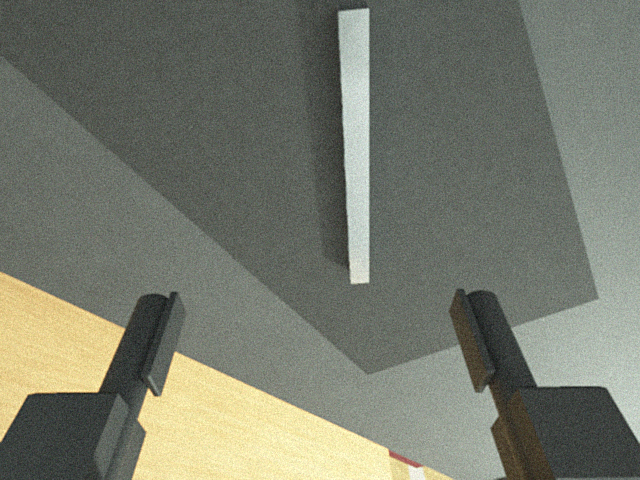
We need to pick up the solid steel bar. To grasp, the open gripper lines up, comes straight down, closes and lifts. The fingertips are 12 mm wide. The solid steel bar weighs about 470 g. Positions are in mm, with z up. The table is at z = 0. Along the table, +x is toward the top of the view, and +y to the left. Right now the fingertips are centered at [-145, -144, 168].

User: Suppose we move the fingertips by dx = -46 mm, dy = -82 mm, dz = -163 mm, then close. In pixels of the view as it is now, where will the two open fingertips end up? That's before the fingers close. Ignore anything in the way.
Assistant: [364, 166] and [488, 165]

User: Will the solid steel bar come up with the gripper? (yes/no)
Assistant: no

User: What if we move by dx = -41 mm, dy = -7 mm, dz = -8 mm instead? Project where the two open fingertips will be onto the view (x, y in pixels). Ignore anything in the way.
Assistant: [226, 349] and [440, 346]

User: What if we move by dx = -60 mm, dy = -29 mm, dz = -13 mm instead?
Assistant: [281, 361] and [476, 359]

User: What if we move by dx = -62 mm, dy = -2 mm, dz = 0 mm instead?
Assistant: [220, 390] and [425, 387]

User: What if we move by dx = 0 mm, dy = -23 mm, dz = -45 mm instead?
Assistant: [263, 219] and [477, 217]
